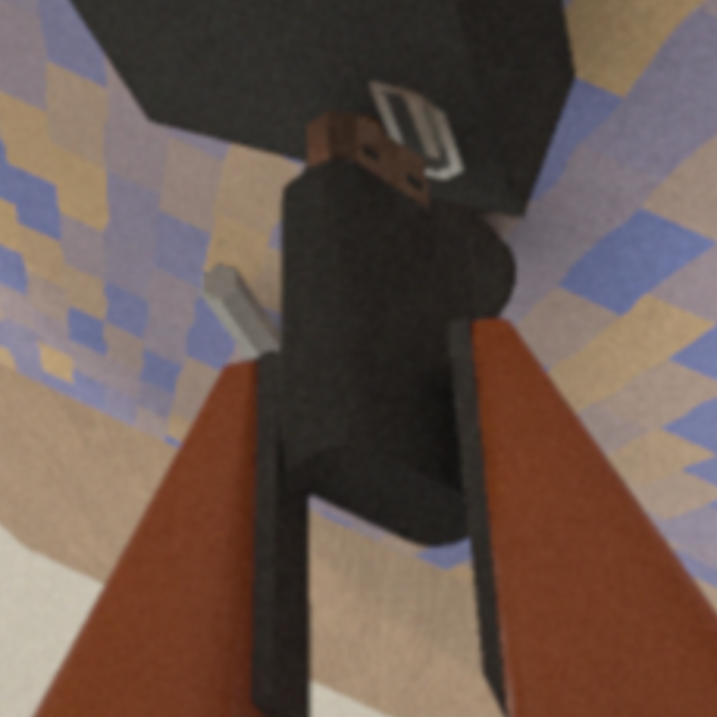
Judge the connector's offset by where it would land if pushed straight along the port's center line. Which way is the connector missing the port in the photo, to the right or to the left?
It's missing it to the left.

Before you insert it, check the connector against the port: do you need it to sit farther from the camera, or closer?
Closer

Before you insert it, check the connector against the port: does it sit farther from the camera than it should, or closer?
Farther

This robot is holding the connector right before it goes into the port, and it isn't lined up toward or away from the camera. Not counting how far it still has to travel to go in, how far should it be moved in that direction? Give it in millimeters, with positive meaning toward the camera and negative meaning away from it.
+2.8 mm

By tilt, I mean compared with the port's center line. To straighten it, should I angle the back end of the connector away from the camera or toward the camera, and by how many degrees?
Away from the camera, 21 degrees

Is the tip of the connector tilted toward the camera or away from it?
away

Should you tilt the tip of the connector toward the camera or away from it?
toward

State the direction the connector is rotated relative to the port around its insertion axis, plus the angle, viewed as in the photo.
counterclockwise, 33°

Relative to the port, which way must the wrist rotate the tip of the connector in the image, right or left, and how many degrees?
Right, 20 degrees

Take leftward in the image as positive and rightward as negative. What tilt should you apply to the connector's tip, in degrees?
-20°

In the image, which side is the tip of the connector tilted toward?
Left
